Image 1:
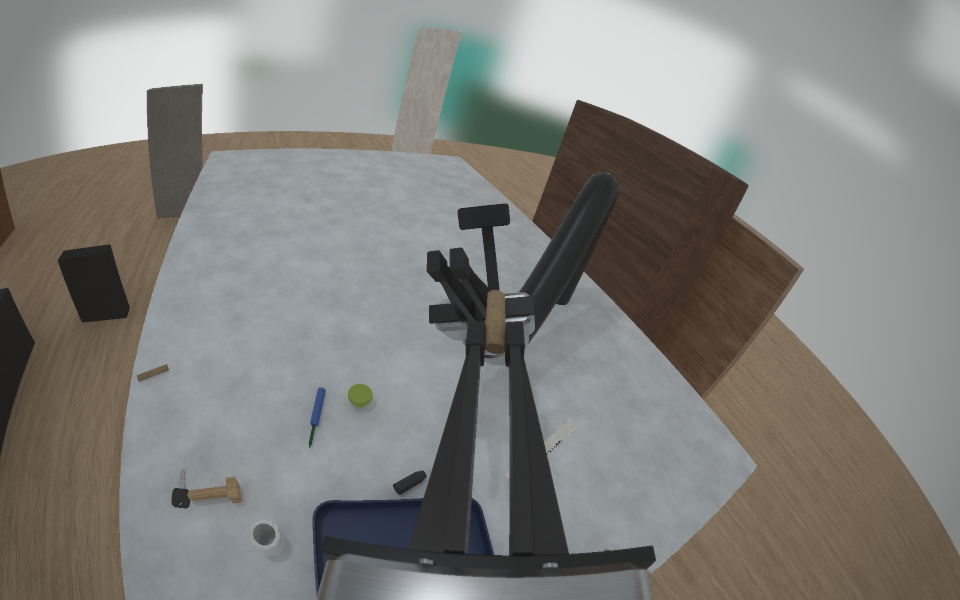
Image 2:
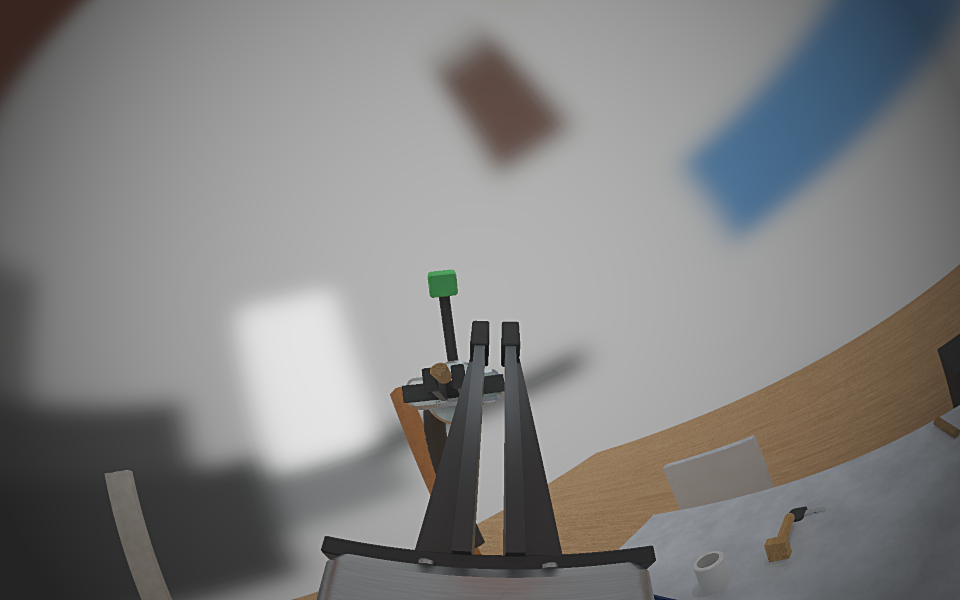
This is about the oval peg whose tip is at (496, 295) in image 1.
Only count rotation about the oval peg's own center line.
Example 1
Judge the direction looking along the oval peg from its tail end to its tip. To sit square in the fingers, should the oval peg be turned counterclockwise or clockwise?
counterclockwise

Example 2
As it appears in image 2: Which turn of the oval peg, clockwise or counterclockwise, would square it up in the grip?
clockwise

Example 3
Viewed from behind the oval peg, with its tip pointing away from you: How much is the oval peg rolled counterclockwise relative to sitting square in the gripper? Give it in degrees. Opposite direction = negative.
-16

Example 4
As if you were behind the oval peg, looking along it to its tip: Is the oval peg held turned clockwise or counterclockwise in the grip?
clockwise
